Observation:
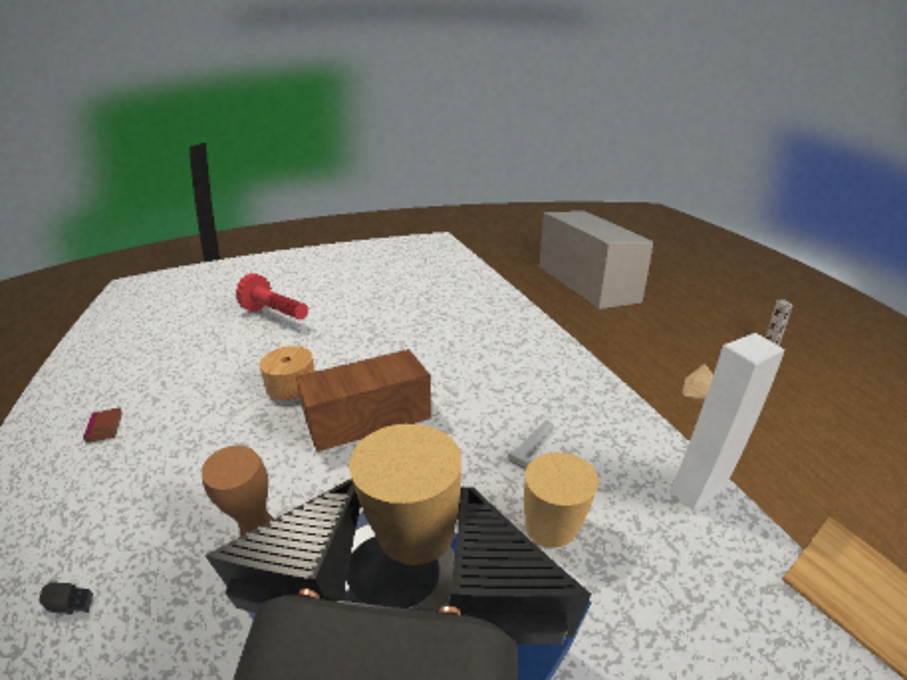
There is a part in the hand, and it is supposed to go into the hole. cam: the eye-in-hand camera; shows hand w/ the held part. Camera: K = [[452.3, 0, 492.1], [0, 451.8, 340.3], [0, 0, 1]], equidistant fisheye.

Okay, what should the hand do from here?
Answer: Move the part 10.4 mm left and 10.8 mm towards the camera. Then push it straight in.
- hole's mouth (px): (392, 569)
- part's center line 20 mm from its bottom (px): (410, 497)
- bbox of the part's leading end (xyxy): [378, 505, 453, 564]
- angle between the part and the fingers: 90°
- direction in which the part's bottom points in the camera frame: [-0.03, 0.87, 0.49]
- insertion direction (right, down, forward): [-0.05, 0.87, 0.48]
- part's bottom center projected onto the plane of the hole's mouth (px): (416, 541)
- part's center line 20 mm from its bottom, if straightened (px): (411, 497)
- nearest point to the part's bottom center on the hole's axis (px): (390, 561)
